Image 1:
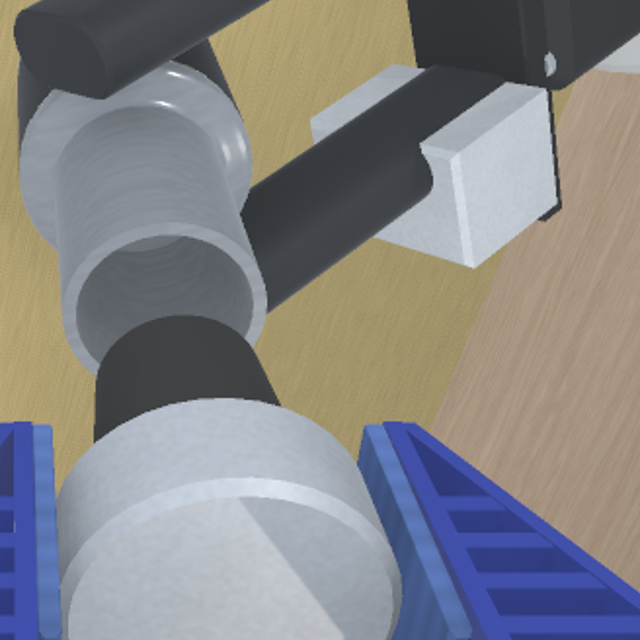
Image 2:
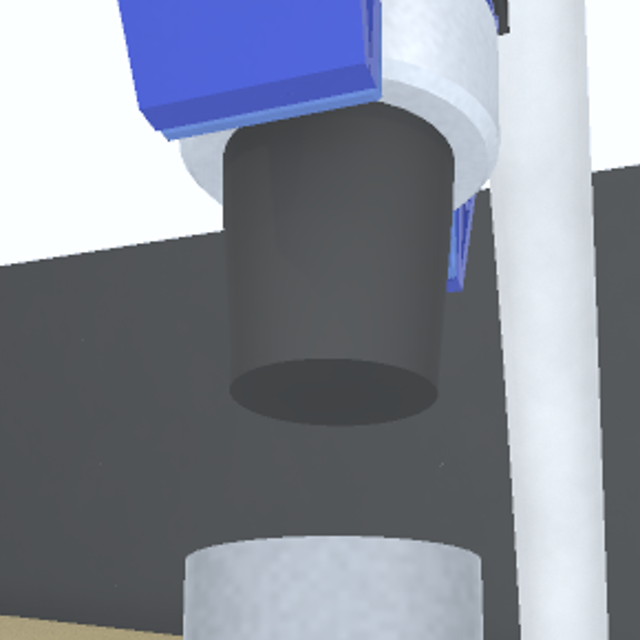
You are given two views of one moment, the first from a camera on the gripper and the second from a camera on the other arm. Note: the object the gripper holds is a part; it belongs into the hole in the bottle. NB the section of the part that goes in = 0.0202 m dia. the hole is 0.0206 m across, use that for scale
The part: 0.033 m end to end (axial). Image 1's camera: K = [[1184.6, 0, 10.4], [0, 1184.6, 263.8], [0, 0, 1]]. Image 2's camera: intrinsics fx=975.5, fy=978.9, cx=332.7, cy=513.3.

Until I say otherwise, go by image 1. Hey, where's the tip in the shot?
(178, 385)

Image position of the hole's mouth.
(164, 312)

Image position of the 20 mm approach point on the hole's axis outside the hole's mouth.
(186, 418)

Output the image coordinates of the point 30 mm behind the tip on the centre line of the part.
(223, 591)

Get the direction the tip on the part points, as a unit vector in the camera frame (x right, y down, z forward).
[0.00, -0.48, 0.88]

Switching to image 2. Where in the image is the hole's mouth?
(333, 563)

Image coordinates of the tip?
(333, 395)

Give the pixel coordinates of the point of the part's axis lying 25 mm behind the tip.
(339, 128)

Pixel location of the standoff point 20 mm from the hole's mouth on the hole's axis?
(333, 331)

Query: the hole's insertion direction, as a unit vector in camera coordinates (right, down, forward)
[0.00, 0.98, -0.21]

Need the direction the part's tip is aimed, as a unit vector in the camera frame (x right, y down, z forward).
[-0.02, 0.98, -0.20]

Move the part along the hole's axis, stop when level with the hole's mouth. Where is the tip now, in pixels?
(333, 564)

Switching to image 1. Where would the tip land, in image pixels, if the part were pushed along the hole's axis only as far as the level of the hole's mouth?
(163, 312)

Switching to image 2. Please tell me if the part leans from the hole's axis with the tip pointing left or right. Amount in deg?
Left, 1°

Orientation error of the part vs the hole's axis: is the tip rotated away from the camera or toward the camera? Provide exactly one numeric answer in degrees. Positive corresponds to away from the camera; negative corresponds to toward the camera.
0

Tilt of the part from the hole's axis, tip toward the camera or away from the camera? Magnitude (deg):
0°

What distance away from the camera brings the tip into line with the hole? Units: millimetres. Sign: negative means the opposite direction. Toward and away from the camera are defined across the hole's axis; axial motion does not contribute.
-0.1
